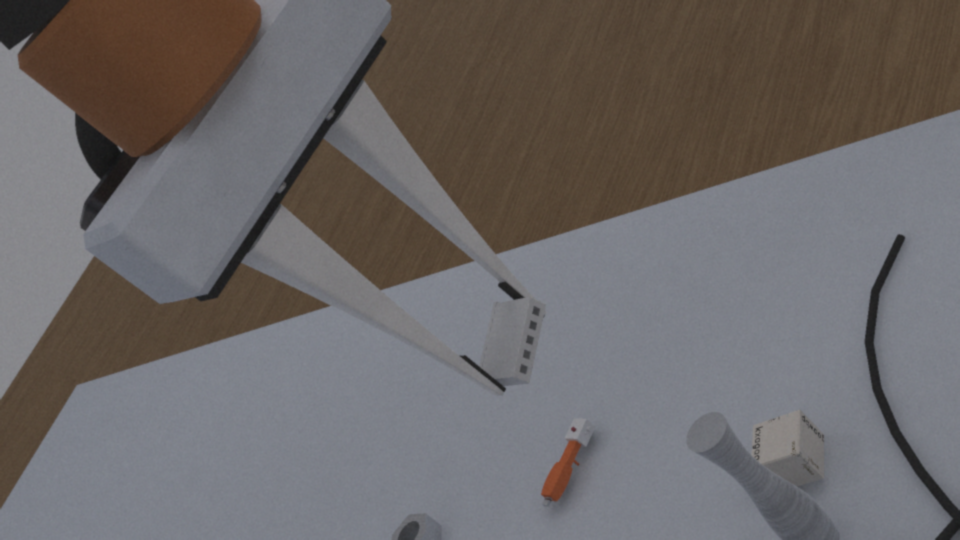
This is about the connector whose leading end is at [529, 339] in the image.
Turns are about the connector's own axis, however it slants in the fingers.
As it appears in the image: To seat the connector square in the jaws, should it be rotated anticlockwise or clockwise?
clockwise
